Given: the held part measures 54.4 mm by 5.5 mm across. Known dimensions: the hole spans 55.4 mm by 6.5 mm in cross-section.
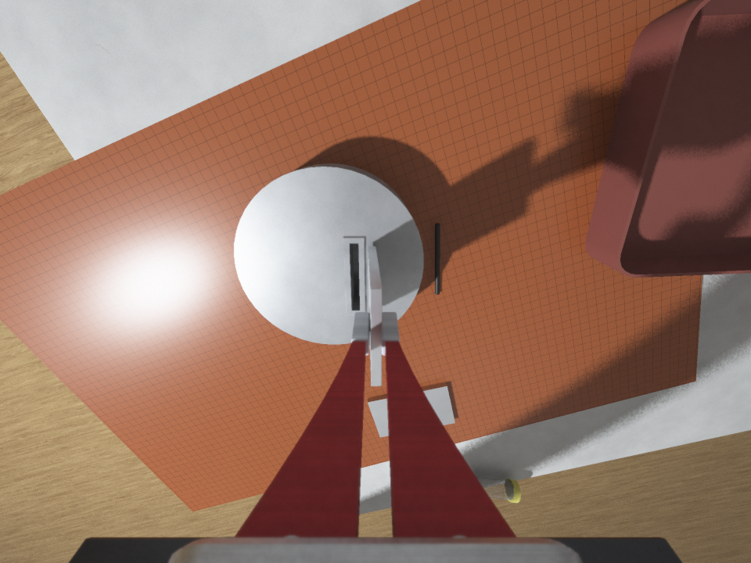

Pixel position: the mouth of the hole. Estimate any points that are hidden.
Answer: (354, 278)
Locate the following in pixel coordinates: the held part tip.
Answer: (371, 281)
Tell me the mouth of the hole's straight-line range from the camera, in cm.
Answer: 23.7 cm
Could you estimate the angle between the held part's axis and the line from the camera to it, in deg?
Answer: 20°
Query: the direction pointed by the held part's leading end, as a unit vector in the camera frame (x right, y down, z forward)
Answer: [-0.04, -0.34, 0.94]
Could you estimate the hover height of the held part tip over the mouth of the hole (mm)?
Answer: 4.1 mm
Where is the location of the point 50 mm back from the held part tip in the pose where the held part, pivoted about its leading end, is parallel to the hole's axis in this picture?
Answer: (371, 315)
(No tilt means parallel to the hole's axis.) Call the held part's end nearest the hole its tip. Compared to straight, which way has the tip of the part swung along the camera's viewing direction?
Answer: Away from the camera
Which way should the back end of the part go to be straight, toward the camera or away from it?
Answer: Away from the camera, by 4°.
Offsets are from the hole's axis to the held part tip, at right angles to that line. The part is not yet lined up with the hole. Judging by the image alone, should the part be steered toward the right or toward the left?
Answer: Toward the left
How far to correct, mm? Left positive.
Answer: 13.0 mm
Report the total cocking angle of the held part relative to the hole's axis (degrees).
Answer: 5°
